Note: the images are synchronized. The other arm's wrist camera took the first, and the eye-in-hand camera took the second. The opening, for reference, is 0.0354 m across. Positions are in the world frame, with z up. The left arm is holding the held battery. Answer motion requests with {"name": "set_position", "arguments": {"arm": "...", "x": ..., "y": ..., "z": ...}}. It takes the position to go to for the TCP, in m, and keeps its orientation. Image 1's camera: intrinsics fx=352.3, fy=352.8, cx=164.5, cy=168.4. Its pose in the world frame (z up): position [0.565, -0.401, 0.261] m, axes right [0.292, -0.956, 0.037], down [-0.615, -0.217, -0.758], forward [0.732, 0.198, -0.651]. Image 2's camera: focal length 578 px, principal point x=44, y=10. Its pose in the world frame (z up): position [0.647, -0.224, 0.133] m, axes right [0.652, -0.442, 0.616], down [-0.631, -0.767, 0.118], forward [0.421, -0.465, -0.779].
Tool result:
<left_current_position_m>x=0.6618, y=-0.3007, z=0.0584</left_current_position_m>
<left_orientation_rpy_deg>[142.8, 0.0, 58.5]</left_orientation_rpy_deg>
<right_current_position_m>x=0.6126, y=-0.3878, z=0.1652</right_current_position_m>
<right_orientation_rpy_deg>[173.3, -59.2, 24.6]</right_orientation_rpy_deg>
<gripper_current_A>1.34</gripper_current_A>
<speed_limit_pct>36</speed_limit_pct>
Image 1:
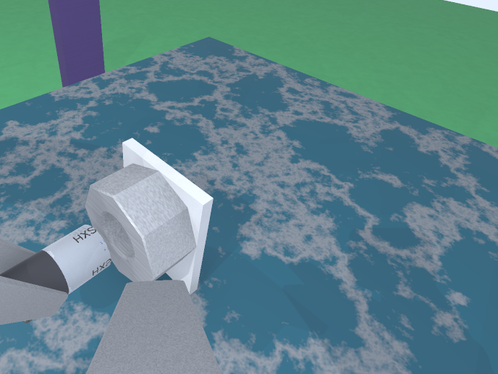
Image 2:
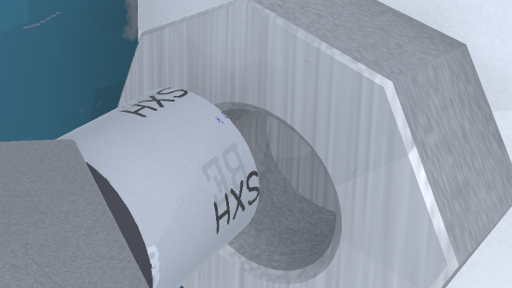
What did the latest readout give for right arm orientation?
[173.3, -59.2, 24.6]

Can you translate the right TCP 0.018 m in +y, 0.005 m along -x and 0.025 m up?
{"name": "set_position", "arguments": {"arm": "right", "x": 0.6076, "y": -0.3698, "z": 0.1902}}
